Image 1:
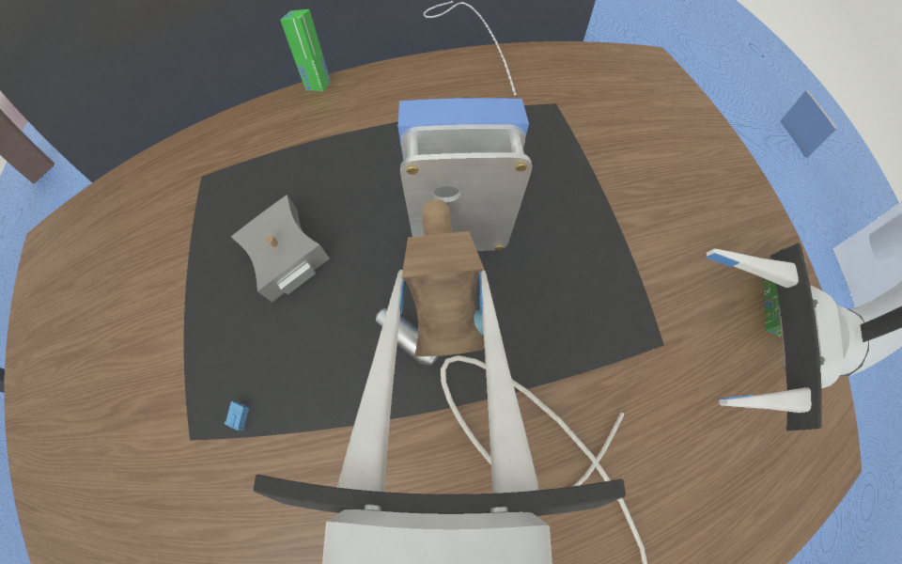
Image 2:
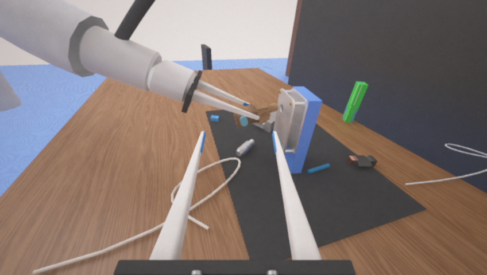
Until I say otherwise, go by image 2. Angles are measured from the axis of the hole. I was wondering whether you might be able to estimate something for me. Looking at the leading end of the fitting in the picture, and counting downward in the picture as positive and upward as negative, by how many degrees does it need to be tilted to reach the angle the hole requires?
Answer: +15°

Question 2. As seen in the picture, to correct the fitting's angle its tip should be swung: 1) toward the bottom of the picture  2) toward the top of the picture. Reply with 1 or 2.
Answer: 1

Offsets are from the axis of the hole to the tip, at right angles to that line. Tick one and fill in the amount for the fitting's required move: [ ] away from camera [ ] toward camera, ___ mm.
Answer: Toward camera, 4.9 mm

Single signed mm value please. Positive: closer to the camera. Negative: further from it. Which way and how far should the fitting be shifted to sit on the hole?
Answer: 4.9

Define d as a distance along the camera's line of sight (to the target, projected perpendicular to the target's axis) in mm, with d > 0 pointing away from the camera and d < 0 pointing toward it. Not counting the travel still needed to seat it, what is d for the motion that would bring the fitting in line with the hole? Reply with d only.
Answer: -4.9

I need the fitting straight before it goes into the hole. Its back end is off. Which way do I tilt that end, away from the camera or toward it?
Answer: Toward the camera.

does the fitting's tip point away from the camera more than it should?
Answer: no

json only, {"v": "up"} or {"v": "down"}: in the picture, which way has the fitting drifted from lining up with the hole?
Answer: {"v": "up"}
